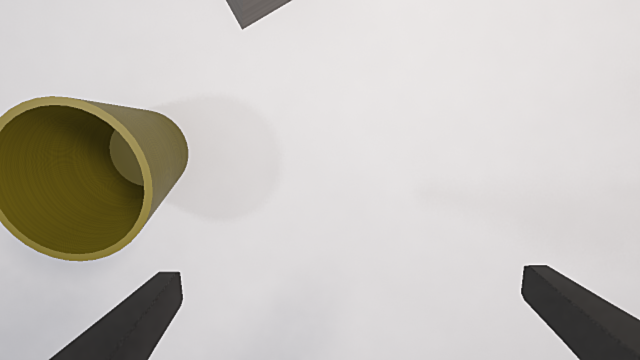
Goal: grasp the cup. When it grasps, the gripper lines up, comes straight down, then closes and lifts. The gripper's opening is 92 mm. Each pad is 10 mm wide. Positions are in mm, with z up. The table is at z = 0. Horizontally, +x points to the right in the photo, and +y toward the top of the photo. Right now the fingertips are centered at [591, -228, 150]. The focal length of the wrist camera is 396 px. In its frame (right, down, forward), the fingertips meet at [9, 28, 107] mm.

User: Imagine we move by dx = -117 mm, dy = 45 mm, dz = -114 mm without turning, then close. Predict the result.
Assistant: It slips out as the fingers close.

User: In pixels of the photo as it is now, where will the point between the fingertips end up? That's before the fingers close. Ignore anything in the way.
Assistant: [111, 98]

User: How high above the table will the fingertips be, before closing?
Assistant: 37 mm
